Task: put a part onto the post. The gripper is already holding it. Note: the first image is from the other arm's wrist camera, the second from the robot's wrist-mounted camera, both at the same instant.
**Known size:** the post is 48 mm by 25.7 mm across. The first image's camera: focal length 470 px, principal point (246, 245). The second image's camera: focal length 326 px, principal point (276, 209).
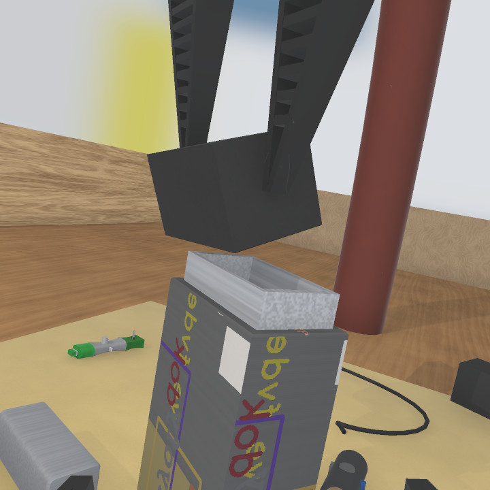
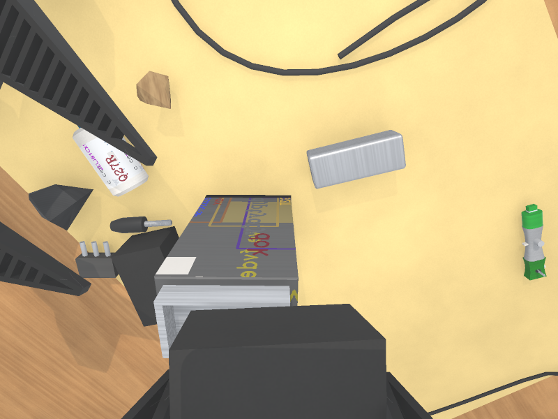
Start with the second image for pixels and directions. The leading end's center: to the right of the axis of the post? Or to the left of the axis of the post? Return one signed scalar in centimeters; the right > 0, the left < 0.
1.8

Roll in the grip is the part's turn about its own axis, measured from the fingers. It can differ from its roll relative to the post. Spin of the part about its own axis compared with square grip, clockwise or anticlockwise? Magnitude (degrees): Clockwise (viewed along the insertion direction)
anticlockwise, 1°

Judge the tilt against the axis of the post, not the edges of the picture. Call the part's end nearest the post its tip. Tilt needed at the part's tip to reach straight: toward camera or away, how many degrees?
Toward, 21°

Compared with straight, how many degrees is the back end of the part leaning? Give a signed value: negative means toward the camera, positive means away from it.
-21°

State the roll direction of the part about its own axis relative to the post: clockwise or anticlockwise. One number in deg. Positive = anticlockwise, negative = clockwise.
0

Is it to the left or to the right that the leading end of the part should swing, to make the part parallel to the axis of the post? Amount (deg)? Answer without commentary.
right, 3°
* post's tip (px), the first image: (257, 270)
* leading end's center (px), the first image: (236, 230)
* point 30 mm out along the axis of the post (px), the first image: (275, 173)
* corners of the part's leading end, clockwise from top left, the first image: (165, 235), (237, 215), (322, 225), (234, 253)
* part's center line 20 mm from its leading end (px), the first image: (224, 172)
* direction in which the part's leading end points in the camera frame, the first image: [0.18, 0.96, 0.23]
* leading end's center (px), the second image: (272, 352)
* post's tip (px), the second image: (223, 331)
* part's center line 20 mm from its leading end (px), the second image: (277, 385)
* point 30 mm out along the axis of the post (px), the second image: (206, 408)
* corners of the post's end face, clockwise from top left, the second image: (153, 301), (290, 302), (289, 359), (162, 358)
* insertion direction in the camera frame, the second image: [0.01, -0.36, 0.93]
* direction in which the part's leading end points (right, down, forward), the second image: [-0.08, -0.01, 1.00]
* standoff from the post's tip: 0.9 cm
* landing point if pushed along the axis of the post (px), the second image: (273, 333)
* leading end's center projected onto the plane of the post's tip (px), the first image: (231, 257)
